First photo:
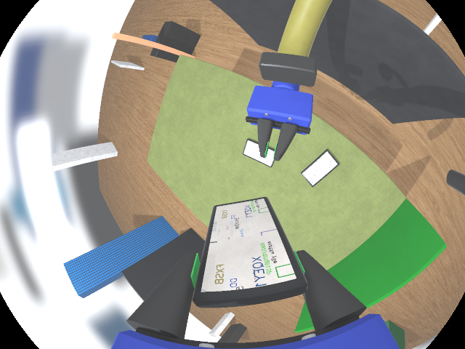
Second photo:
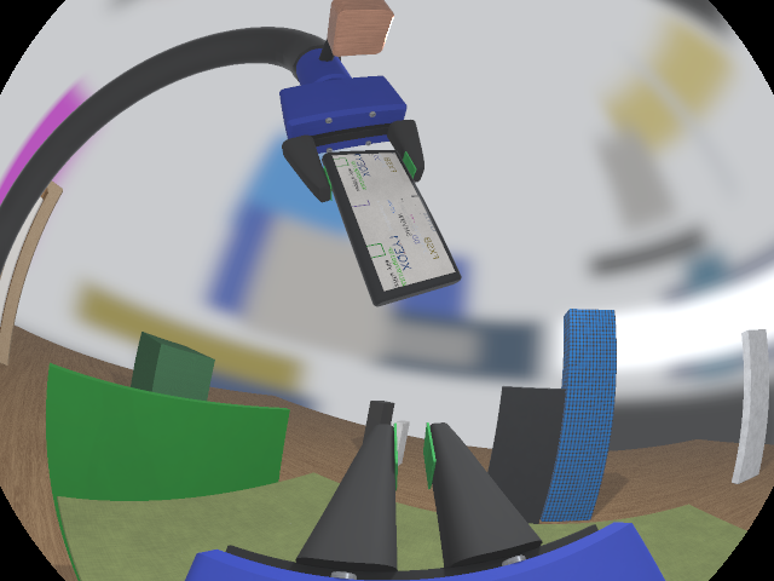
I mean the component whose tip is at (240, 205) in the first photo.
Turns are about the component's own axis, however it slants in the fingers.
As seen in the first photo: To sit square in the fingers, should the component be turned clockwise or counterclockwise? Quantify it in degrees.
clockwise, 11 degrees

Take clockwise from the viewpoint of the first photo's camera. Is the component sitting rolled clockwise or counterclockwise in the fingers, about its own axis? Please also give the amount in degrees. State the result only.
counterclockwise, 11 degrees
